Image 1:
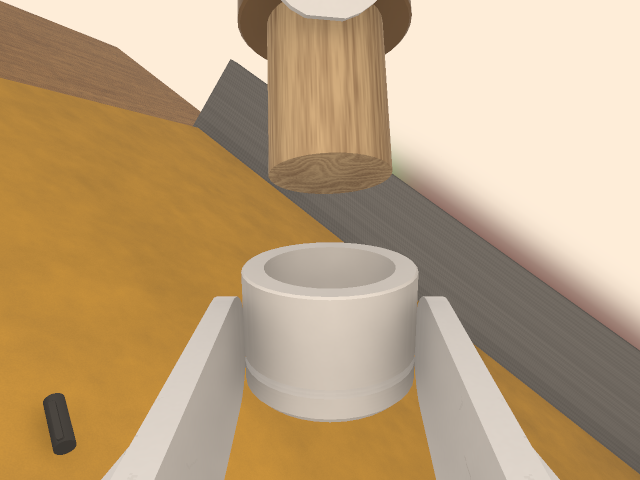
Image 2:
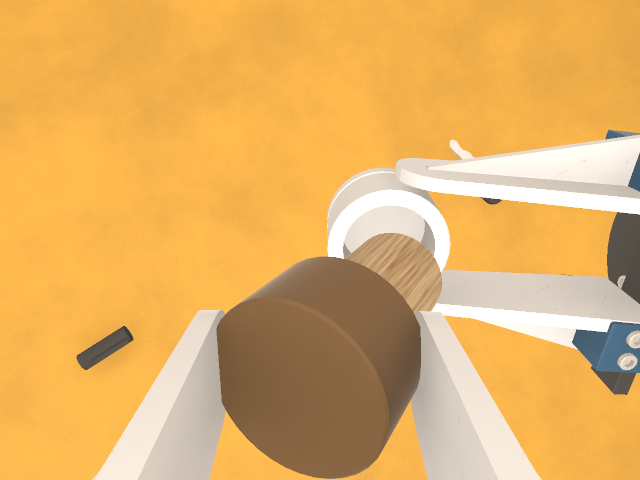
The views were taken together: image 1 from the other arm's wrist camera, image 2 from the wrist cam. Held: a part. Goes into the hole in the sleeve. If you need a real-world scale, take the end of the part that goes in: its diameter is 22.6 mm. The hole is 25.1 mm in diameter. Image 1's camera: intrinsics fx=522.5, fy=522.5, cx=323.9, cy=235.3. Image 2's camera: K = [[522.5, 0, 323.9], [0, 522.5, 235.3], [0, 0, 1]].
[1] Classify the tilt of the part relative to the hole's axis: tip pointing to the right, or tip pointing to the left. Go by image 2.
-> Right
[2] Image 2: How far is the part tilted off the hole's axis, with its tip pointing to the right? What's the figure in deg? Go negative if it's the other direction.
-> 26
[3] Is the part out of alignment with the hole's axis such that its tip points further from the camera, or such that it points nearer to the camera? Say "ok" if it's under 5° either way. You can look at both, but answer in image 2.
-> Further
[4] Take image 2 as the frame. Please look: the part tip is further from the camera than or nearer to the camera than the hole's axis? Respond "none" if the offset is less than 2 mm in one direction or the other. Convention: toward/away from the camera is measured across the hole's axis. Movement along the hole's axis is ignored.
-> none
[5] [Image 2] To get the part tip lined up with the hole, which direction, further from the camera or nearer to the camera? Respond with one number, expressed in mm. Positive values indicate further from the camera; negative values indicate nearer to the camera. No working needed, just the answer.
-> 0.3
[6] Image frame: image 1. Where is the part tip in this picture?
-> (330, 175)
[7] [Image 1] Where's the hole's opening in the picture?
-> (329, 265)
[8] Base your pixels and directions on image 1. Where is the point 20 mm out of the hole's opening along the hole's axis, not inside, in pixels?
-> (329, 160)
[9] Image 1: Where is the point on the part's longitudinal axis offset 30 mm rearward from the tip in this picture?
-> (324, 30)
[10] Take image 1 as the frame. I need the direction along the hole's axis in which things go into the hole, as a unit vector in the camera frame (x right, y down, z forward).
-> [0.00, 0.97, 0.26]
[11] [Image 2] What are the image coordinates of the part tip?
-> (396, 277)
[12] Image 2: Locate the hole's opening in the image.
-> (389, 248)
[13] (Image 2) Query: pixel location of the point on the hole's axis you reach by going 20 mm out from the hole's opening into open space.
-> (398, 283)
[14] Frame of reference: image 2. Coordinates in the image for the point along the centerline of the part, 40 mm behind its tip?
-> (318, 363)
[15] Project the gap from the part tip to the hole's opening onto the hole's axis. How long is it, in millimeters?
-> 17.2 mm
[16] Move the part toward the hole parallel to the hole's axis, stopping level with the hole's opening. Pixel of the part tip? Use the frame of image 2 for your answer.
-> (388, 248)
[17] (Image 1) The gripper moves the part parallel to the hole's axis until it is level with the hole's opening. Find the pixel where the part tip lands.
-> (330, 264)
